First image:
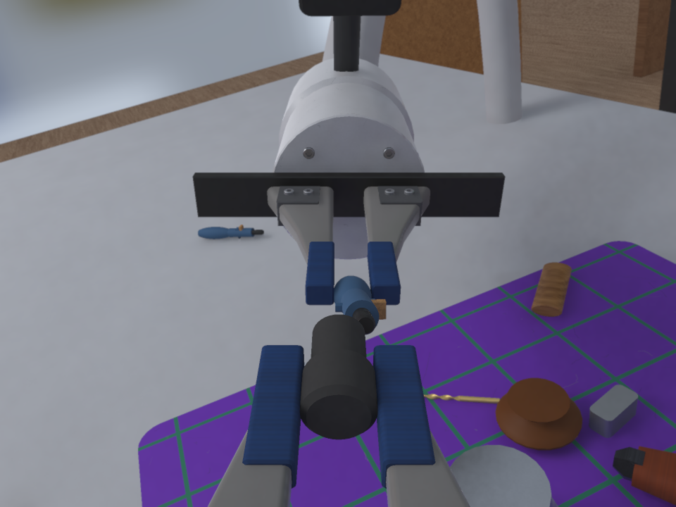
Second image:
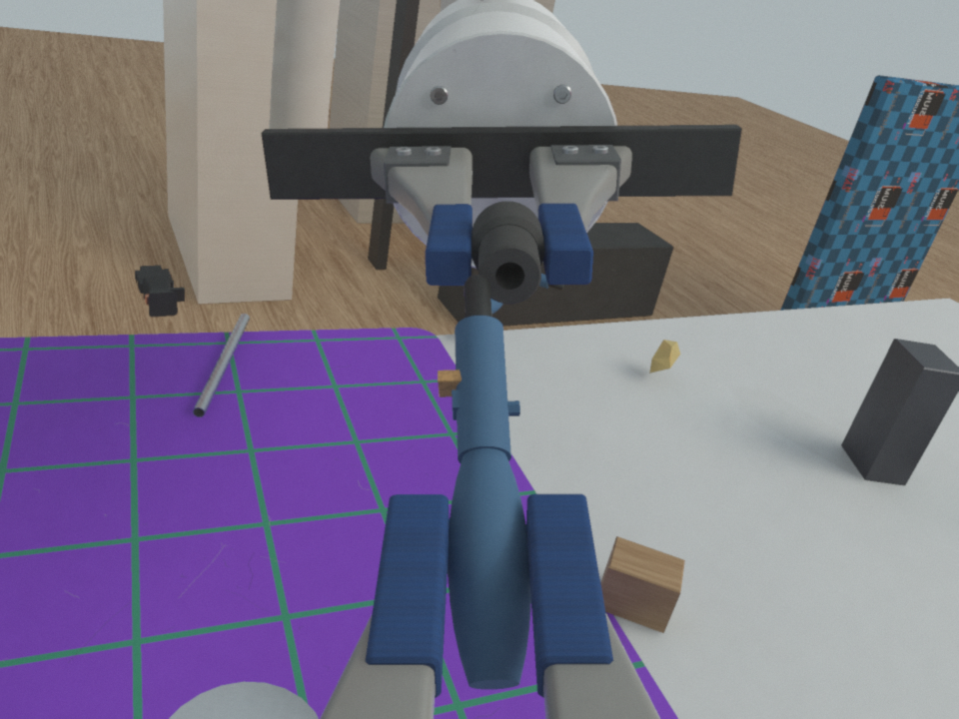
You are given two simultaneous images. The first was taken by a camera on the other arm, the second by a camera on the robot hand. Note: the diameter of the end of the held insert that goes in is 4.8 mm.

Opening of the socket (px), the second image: [510, 276]
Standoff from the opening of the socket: 2.7 mm
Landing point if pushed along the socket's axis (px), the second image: [477, 275]
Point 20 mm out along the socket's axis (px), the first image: [338, 282]
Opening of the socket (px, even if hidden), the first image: [338, 333]
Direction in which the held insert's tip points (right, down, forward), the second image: [-0.04, -0.84, 0.54]
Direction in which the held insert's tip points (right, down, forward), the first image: [0.03, 0.06, -1.00]

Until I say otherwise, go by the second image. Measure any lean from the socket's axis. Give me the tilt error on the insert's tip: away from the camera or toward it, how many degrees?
Toward the camera, 29°

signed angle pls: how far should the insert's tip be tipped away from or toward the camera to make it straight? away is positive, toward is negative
+29°
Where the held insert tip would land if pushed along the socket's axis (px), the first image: [366, 333]
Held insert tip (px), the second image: [476, 280]

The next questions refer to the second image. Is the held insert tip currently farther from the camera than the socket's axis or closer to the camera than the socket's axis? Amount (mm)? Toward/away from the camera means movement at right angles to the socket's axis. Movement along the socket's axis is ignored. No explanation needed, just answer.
Closer, 0.4 mm

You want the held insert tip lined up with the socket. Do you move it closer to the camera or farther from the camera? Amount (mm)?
Farther, 0.4 mm
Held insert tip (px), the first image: [365, 325]
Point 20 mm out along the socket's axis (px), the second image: [513, 322]
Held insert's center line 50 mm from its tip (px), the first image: [352, 296]
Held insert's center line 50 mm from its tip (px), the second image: [488, 545]
